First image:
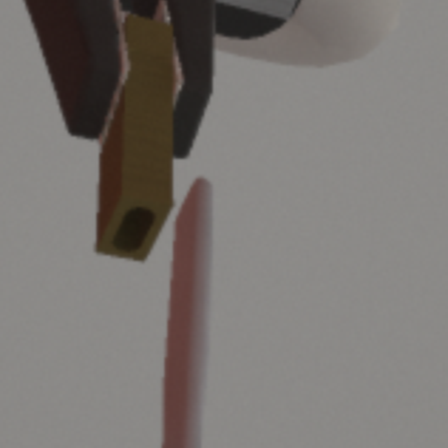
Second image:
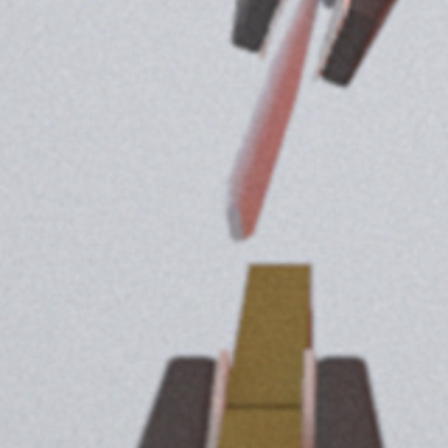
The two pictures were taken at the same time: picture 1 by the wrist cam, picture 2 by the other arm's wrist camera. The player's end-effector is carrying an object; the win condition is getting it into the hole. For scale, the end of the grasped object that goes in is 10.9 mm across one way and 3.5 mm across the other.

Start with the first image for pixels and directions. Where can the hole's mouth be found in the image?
(133, 230)
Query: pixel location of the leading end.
(195, 191)
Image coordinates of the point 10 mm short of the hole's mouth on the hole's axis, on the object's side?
(132, 276)
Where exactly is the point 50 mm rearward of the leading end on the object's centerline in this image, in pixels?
(184, 408)
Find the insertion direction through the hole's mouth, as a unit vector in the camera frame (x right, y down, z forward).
[-0.03, -0.75, 0.66]
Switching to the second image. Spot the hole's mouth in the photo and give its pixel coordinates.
(281, 314)
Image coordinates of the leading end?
(234, 224)
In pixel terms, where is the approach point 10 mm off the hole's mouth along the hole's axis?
(284, 282)
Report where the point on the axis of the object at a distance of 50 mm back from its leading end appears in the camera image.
(291, 57)
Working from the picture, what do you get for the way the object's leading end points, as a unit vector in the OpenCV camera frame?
[-0.12, 0.46, -0.88]
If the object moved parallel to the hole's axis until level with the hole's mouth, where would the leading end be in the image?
(234, 227)
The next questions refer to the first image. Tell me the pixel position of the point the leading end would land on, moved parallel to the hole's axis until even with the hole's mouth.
(195, 188)
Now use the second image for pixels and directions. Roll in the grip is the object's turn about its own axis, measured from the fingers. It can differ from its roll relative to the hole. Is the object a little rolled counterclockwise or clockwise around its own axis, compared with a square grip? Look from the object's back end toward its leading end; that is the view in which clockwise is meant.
clockwise
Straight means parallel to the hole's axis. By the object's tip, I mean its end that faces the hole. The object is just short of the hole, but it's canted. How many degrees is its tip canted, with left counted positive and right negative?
+5°
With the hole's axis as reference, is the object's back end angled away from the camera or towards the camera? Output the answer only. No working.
towards
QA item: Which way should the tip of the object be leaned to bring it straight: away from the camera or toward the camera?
The tip should be leaned 13° toward the camera.
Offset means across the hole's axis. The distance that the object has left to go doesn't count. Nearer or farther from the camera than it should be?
nearer
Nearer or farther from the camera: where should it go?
farther
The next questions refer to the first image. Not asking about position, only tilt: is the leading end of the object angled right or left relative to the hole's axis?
right
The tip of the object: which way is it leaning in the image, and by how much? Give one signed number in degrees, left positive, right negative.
-3°
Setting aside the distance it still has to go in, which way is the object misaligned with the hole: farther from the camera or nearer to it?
Nearer
